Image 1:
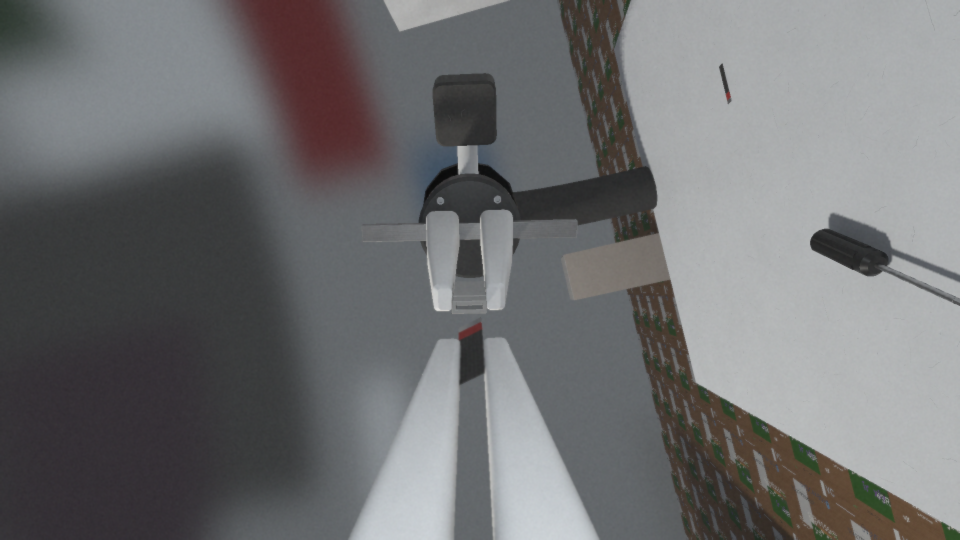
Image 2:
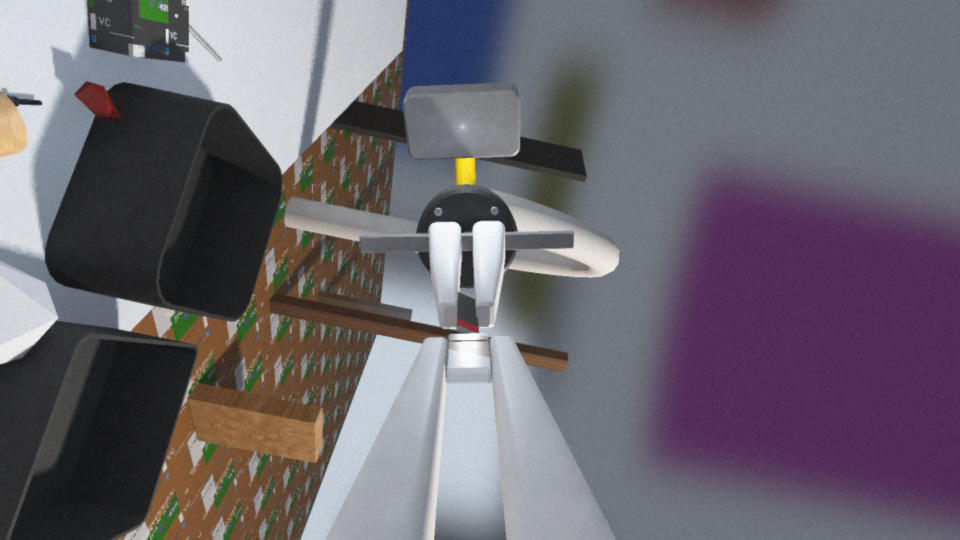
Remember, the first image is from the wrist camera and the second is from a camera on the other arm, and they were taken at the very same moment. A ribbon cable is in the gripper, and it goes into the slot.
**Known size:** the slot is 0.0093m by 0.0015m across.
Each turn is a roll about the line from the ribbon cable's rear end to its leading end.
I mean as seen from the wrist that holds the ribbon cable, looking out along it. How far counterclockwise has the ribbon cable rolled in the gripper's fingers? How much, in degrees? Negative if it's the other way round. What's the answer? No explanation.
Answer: 26
